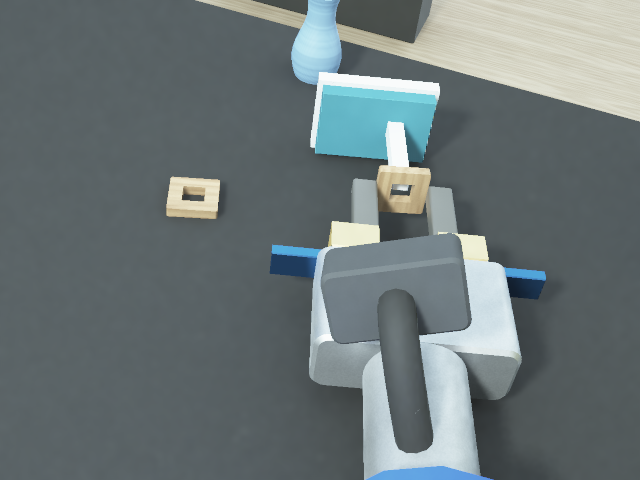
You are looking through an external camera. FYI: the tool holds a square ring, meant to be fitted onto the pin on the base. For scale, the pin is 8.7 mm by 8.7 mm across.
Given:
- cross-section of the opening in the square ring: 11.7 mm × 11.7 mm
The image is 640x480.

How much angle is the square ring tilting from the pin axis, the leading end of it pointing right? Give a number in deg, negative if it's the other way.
-2
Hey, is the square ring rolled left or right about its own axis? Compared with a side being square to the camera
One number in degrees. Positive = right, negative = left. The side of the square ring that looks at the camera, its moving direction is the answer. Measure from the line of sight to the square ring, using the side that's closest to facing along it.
17
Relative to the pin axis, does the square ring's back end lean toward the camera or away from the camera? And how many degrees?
0°
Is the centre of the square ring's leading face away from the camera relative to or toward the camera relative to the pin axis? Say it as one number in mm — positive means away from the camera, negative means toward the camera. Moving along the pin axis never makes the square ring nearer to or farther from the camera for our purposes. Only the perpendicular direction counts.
0.7
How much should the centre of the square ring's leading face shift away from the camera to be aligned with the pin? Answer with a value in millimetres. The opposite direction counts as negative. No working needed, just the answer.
-0.7
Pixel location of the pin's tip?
(400, 184)
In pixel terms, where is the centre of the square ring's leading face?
(400, 186)
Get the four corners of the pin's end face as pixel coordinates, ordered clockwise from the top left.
(395, 178), (408, 179), (406, 190), (392, 189)
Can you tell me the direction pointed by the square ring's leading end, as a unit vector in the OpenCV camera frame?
[-0.04, -0.68, 0.74]
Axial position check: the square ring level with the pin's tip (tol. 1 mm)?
yes
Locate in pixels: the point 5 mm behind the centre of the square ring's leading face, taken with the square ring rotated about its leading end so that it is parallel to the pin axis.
(401, 192)
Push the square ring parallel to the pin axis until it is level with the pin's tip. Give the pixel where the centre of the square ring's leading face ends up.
(400, 185)
